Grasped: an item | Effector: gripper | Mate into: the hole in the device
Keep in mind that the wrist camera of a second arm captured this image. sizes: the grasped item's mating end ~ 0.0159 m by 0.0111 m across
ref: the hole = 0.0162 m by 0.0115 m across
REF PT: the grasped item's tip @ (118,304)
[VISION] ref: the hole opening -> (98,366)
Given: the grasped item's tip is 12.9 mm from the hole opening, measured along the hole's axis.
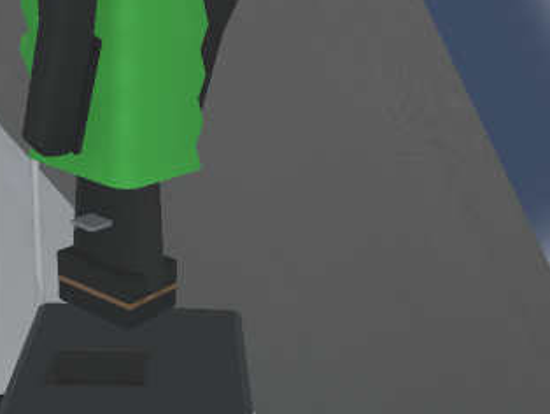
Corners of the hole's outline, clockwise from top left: (55,348), (146,350), (143,385), (43,383)
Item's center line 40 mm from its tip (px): (117,67)
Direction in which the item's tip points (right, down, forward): [-0.14, 0.89, 0.44]
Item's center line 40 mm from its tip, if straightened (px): (121,67)
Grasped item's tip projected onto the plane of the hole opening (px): (117,367)
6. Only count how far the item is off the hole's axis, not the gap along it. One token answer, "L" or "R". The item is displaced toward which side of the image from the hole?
R
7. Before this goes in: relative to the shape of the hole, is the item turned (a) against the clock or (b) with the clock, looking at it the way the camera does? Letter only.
b
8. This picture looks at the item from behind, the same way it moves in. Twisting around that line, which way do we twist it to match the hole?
Counterclockwise.
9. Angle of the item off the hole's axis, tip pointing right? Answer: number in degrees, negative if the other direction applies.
+1
